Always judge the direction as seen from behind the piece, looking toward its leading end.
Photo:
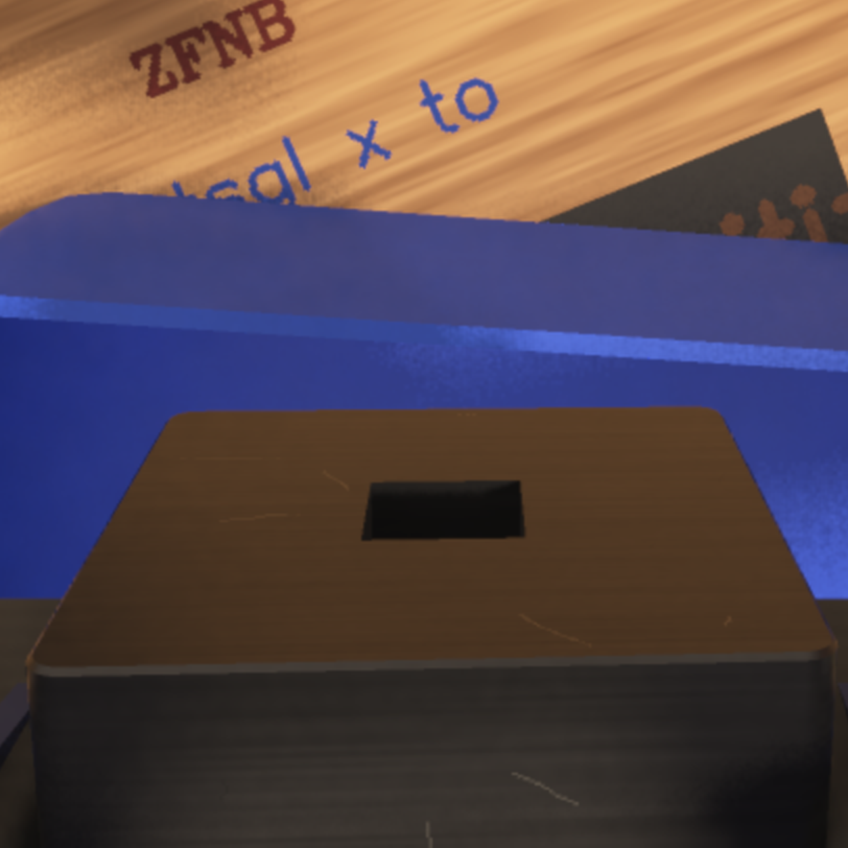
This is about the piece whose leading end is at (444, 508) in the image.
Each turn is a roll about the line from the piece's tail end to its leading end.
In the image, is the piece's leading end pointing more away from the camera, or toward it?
Toward
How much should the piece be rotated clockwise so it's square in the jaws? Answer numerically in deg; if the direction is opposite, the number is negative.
-4
